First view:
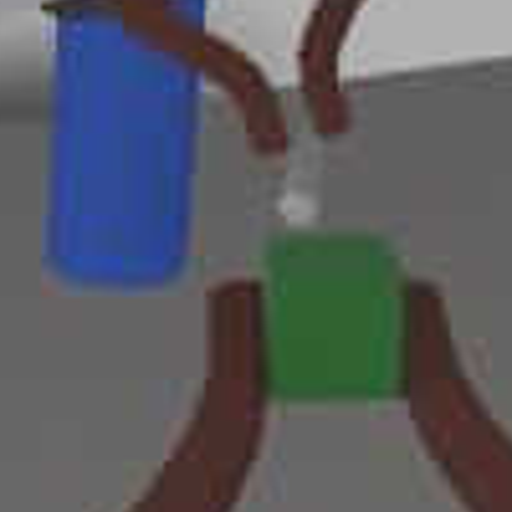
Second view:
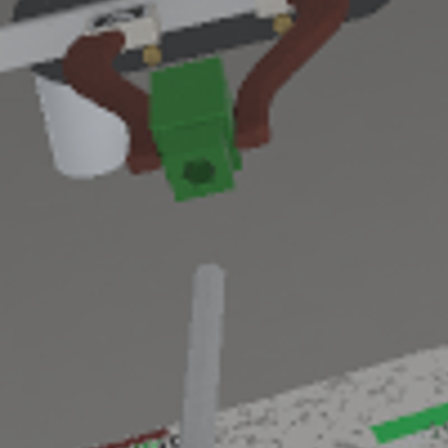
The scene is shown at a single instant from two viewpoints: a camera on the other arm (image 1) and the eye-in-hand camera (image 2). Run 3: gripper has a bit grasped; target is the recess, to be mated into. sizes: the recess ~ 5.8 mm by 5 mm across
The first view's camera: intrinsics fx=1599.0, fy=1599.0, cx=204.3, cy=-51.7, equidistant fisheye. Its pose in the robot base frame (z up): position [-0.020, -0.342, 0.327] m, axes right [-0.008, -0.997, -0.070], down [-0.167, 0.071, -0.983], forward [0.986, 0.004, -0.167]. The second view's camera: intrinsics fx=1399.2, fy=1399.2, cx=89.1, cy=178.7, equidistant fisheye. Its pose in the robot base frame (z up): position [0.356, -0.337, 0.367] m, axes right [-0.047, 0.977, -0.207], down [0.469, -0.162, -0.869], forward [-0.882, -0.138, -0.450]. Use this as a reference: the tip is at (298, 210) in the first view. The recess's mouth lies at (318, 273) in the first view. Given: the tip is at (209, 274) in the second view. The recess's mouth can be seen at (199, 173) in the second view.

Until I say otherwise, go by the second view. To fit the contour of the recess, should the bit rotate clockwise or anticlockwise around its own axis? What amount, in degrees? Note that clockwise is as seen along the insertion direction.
Unclear from this view: somewhere between 17° clockwise and 12° anticlockwise. I'd look again from closer, or from another side.
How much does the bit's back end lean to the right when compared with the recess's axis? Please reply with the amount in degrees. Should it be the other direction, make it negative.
-5
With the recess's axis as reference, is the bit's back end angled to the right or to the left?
Left
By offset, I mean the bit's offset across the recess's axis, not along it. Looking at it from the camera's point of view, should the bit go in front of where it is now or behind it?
behind
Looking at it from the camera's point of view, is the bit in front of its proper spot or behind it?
front
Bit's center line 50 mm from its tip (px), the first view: (309, 142)
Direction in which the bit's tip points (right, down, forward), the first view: [-0.09, 0.06, -0.99]
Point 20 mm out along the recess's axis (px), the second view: (204, 246)
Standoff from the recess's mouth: 28 mm
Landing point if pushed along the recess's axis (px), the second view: (201, 168)
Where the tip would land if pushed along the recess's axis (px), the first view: (313, 264)
